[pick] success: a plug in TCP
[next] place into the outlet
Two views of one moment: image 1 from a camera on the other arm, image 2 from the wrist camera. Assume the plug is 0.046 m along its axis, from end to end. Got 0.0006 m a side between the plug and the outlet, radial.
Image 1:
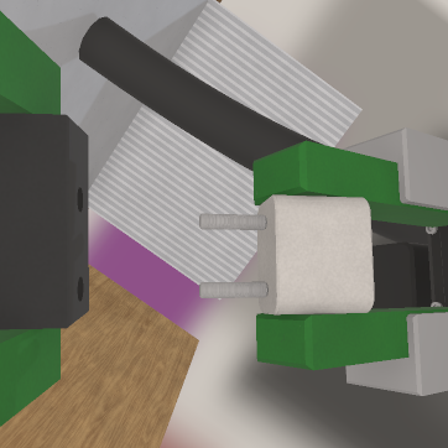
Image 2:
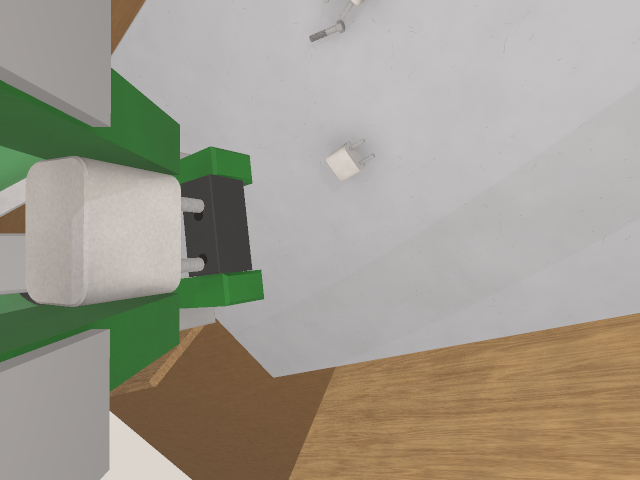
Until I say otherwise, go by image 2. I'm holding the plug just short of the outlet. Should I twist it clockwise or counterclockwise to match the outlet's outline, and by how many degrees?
Counterclockwise, 8 degrees.
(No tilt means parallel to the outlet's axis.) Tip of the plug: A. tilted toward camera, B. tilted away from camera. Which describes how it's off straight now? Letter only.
B
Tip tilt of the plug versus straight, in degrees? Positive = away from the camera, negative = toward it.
+6°
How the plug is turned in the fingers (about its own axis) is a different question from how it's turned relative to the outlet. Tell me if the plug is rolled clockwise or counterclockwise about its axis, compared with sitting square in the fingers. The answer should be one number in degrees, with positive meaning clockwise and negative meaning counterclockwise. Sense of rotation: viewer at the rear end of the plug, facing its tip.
0
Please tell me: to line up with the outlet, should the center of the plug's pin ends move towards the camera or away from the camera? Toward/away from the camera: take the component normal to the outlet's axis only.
Away
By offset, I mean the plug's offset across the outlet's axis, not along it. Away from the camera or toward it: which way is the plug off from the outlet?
toward
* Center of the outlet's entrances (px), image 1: (80, 244)
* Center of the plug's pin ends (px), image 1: (199, 255)
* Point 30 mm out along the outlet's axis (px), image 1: (221, 244)
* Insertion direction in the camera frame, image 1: [-1.00, 0.00, -0.10]
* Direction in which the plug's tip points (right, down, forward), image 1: [-0.98, -0.01, -0.19]
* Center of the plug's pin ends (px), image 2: (200, 235)
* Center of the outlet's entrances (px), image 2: (200, 237)
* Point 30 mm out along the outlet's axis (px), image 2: (135, 236)
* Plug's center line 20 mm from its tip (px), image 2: (150, 234)
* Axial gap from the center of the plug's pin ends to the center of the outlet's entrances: 26 mm
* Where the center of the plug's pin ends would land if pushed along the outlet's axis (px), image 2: (252, 236)
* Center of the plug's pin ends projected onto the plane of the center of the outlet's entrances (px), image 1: (103, 255)
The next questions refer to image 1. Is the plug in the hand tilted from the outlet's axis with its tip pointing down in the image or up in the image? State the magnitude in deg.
1° up
